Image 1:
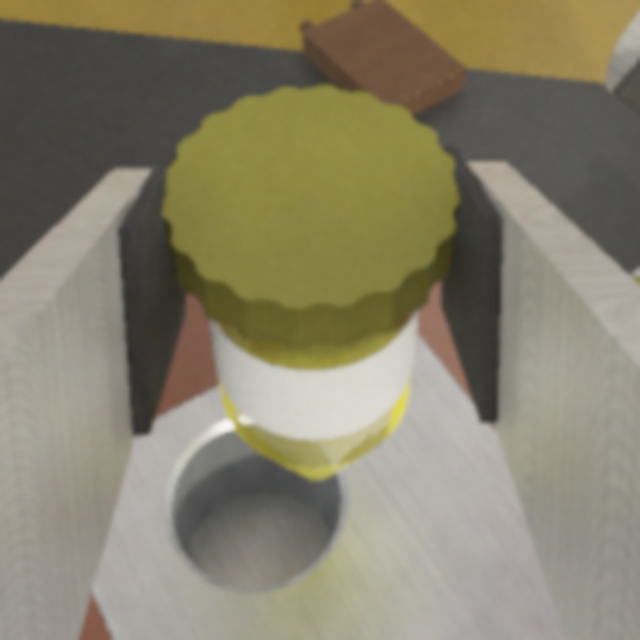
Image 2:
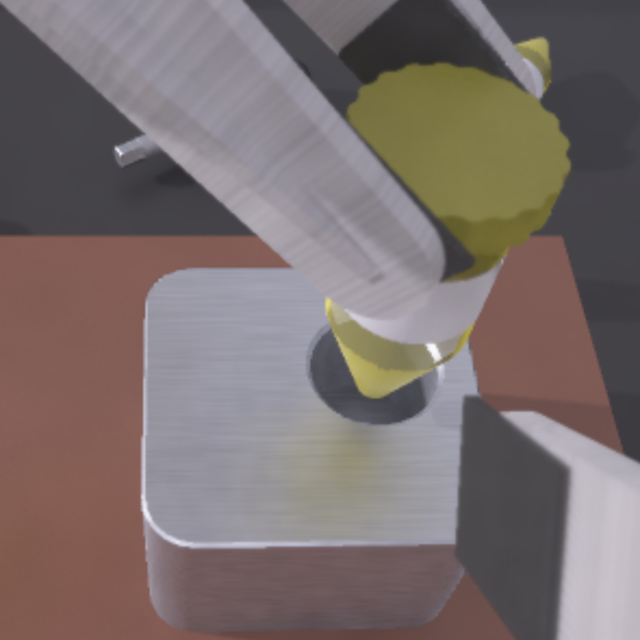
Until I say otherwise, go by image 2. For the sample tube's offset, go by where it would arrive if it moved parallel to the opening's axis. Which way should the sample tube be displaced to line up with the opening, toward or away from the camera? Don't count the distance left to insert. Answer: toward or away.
away
